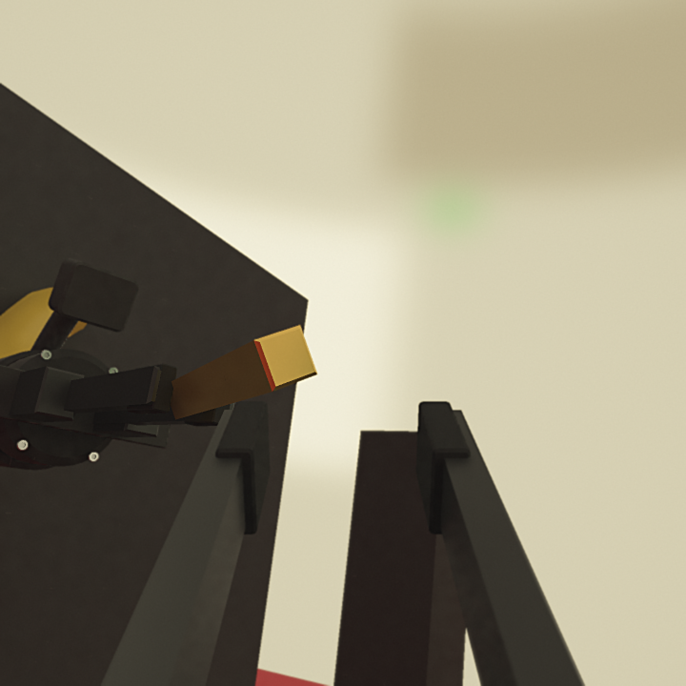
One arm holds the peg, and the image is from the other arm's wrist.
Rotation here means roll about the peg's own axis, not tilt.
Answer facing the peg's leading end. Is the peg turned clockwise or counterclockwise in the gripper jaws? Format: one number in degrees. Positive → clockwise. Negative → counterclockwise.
-31
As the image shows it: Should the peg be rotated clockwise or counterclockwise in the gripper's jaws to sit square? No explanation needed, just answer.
Clockwise
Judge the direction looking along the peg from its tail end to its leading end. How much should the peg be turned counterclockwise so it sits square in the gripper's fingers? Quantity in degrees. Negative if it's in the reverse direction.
31
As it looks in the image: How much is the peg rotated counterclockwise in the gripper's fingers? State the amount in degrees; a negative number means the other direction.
31
